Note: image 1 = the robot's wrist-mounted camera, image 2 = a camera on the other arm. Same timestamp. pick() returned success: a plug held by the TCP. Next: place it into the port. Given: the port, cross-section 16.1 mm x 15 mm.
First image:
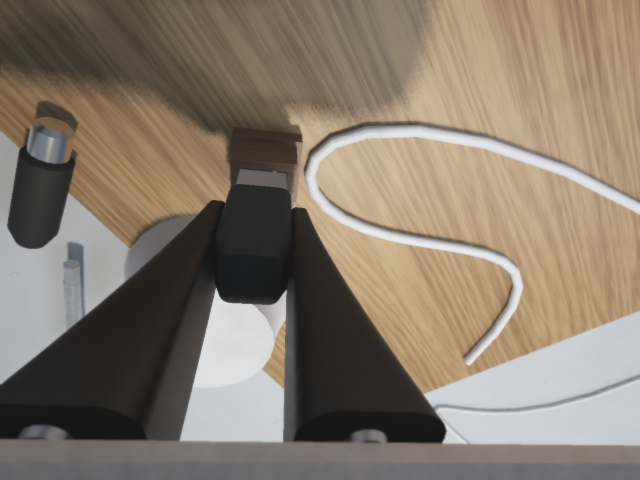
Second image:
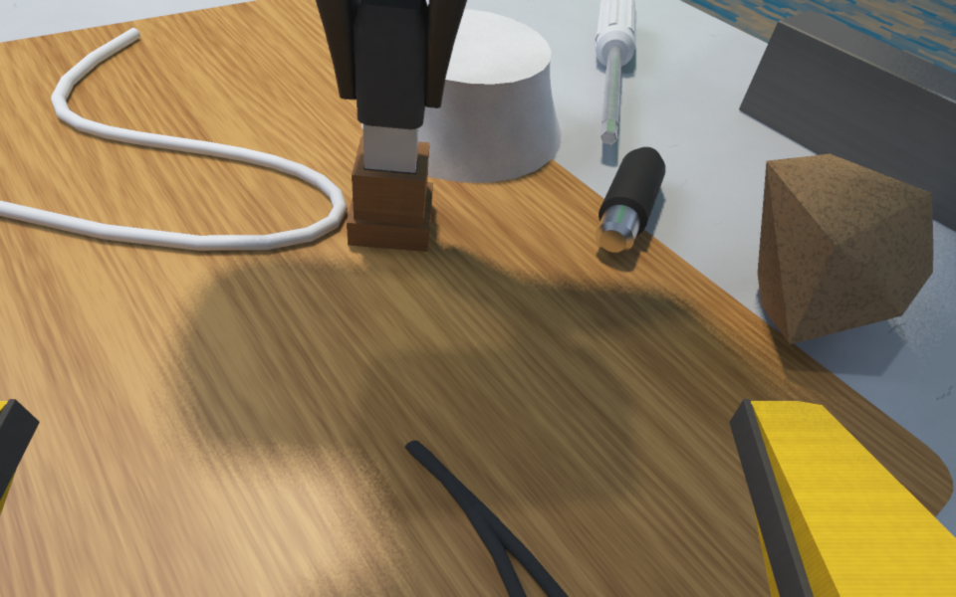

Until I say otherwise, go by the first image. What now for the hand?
It's lined up and straight, so guide it straight in.
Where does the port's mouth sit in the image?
(262, 190)
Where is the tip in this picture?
(262, 190)
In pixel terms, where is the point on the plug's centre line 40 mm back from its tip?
(253, 257)
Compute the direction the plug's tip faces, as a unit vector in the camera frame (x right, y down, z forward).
[-0.07, -0.55, 0.83]
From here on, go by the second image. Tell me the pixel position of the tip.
(392, 157)
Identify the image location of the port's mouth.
(392, 158)
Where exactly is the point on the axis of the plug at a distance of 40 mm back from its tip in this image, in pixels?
(392, 31)
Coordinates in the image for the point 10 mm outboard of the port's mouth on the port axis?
(392, 130)
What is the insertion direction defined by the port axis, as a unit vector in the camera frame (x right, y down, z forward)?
[-0.10, 0.68, 0.72]
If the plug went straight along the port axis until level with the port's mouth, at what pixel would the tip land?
(392, 158)
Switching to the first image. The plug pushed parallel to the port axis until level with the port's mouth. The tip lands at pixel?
(262, 190)
